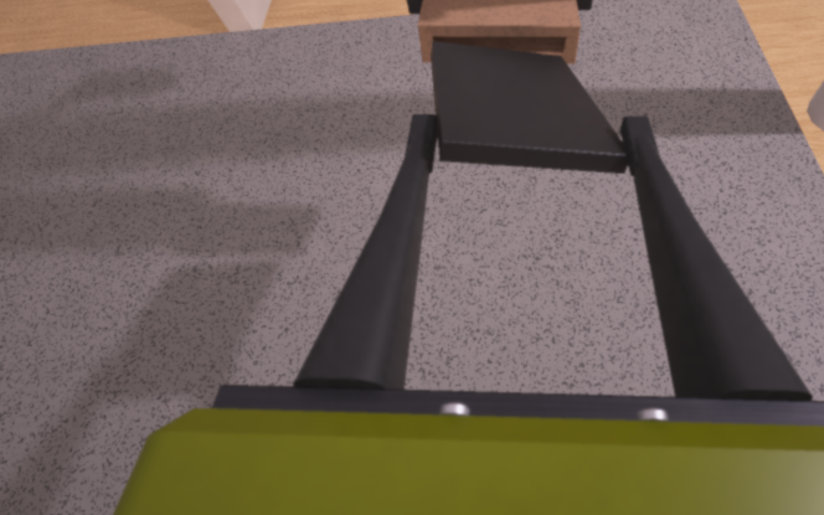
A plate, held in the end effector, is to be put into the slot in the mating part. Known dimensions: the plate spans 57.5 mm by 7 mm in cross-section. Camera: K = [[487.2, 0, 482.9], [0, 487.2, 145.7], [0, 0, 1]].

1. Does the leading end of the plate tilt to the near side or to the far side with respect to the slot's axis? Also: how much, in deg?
Far side, 15°

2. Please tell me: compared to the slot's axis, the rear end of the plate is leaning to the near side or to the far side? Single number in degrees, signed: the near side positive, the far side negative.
15

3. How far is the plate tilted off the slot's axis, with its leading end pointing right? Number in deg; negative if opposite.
-9

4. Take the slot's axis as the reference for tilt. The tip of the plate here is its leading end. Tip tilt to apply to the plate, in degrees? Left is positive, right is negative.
-9°

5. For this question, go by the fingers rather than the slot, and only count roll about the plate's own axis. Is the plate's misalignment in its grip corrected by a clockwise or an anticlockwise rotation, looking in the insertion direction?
Anticlockwise

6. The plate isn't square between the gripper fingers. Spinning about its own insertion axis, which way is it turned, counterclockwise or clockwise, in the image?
clockwise

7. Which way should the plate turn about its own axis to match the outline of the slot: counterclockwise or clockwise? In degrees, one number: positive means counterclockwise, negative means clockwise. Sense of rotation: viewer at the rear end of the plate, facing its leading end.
11

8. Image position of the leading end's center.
(496, 56)

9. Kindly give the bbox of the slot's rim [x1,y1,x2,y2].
[432, 37, 565, 53]

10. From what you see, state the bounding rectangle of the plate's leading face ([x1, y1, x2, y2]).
[430, 40, 561, 70]

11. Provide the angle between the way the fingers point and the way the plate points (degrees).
17°

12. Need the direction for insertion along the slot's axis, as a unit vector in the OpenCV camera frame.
[0.03, -0.72, 0.69]

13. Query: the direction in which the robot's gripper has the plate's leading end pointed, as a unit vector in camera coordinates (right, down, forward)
[-0.12, -0.52, 0.85]

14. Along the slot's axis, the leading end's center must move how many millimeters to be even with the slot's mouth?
8.3 mm

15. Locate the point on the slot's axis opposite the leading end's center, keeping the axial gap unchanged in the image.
(498, 56)

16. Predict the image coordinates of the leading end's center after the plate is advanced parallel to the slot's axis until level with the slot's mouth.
(497, 45)

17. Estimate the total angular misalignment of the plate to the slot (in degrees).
17°
